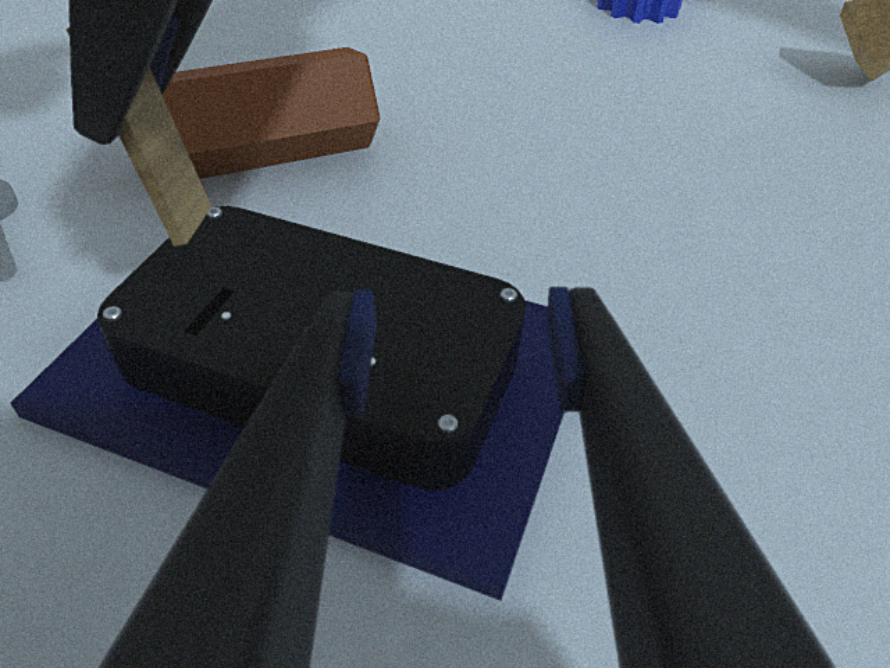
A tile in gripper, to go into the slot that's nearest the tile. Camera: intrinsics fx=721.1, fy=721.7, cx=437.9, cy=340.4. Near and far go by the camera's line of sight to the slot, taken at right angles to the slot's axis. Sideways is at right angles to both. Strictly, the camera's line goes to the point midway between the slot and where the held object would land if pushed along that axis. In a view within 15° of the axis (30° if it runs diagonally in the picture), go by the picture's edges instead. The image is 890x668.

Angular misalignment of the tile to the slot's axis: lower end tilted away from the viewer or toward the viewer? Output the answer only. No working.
toward

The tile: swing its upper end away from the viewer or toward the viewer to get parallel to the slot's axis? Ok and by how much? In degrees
toward, 14 degrees

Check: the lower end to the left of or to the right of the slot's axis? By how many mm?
right, 1 mm

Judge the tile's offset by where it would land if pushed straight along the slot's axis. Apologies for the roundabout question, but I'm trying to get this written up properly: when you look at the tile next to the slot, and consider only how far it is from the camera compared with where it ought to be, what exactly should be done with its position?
Move it farther from the camera

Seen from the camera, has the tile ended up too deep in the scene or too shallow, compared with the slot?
Too shallow

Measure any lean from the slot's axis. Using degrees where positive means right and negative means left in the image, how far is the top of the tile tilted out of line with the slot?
-9°

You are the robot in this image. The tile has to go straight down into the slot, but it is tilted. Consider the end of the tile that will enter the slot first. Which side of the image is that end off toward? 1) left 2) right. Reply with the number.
2

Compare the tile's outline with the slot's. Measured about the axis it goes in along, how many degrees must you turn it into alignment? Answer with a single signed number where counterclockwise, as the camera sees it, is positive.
-18 degrees

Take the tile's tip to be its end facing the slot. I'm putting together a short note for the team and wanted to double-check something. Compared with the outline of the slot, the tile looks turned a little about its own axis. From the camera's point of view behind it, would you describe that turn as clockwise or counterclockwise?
Counterclockwise

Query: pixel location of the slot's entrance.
(209, 311)

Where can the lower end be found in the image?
(193, 226)

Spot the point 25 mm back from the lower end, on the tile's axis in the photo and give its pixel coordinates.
(140, 112)

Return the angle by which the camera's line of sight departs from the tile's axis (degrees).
68 degrees

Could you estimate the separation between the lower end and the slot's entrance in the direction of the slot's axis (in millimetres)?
26 mm

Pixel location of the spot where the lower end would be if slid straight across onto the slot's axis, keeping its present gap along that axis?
(185, 223)

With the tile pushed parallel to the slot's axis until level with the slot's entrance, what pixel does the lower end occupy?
(217, 313)

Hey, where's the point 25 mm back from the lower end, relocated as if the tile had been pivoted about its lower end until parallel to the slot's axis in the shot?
(164, 118)

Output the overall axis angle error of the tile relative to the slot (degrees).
16 degrees

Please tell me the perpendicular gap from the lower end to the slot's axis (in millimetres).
2 mm
